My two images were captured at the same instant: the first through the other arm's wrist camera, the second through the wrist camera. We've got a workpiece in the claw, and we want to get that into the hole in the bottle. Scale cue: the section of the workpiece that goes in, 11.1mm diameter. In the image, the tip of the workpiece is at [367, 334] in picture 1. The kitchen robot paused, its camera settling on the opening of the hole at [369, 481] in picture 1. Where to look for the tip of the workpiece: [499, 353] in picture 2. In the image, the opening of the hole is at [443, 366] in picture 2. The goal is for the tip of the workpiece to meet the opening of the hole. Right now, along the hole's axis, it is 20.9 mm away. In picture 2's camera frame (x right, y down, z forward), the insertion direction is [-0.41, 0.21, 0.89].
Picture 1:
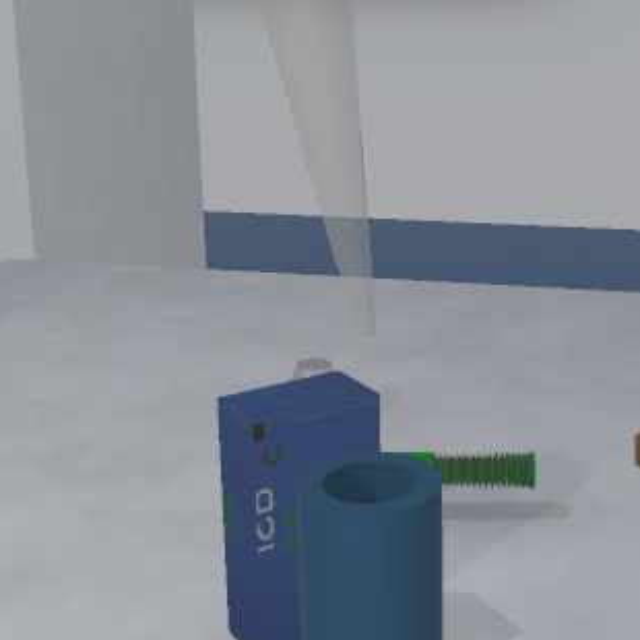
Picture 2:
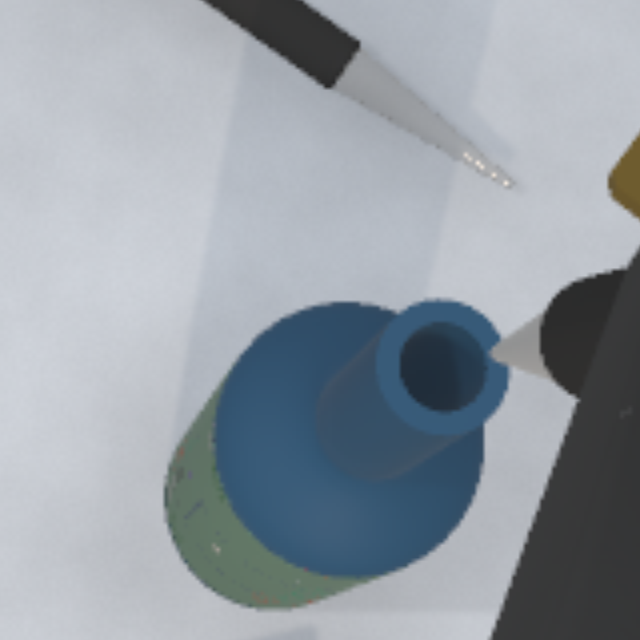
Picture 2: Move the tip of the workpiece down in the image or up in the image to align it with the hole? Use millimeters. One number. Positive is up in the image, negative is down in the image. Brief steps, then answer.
Tip at [499, 353], hole at [443, 366]
Gap along the axis ≈ 20.9 mm
Pushed straight in, it lands at [457, 382]
Its miss has a component of 14.6 px down in the image
Scale that way ≈ 7.24 px/mm
Offset = 14.6 / 7.24 = 2.0 mm
Final answer: 2.0

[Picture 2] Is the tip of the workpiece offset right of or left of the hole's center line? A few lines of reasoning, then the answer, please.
Tip at [499, 353], hole at [443, 366]
Gap along the axis ≈ 20.9 mm
Pushed straight in, it lands at [457, 382]
Its miss has a component of 15.0 px right
Scale that way ≈ 7.1 px/mm
Offset = 15.0 / 7.1 = 2.1 mm
Final answer: Right

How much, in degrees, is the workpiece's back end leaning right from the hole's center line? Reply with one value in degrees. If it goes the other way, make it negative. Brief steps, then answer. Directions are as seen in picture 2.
Tip at [499, 353]
30 mm back along its center line: [559, 344]
If it were straight, that would be at [572, 300]
The difference has a component of 10.9 px left
At about 8.61 px/mm, that's 10.9 / 8.61 = 1.3 mm
Its back end leans asin(1.3 / 30) = 2° that way, so its tip points right
Final answer: -2

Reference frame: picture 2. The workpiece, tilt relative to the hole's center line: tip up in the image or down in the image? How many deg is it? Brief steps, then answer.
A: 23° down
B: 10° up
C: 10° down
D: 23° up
Tip at [499, 353]
30 mm back along its center line: [559, 344]
If it were straight, that would be at [572, 300]
The difference has a component of 44.6 px down in the image
At about 8.84 px/mm, that's 44.6 / 8.84 = 5.0 mm
Its back end leans asin(5.0 / 30) = 10° that way, so its tip points up in the image
Final answer: B
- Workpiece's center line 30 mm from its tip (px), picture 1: [323, 95]
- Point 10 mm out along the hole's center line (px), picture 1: [368, 409]
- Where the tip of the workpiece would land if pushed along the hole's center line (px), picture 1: [370, 491]
